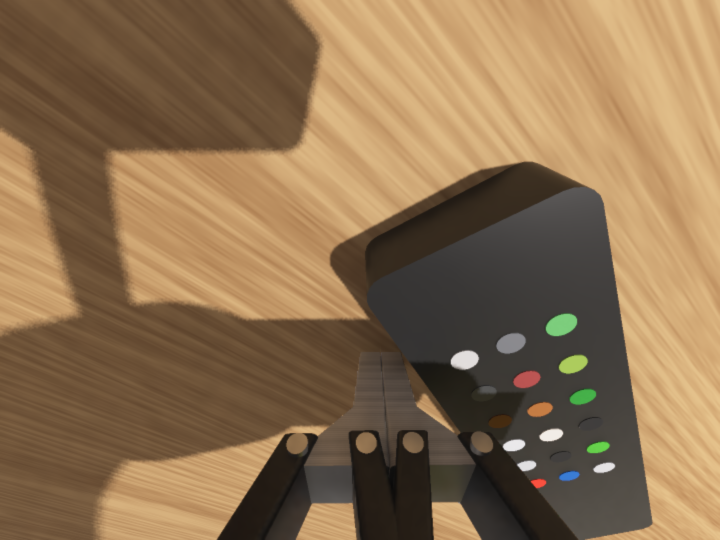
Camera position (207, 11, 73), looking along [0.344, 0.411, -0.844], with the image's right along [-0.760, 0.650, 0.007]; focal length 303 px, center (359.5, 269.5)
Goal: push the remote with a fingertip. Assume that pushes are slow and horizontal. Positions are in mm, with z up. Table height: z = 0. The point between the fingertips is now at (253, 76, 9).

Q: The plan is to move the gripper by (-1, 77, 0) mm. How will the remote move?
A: It slides along with almost no turn.

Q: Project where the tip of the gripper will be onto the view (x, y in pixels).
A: (494, 462)

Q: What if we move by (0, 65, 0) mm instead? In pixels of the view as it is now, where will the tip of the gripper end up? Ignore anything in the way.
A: (478, 451)

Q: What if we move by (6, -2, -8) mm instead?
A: (360, 358)

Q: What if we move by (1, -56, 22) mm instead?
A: (191, 320)

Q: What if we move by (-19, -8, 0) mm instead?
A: (415, 330)

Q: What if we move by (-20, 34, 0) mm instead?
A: (485, 397)
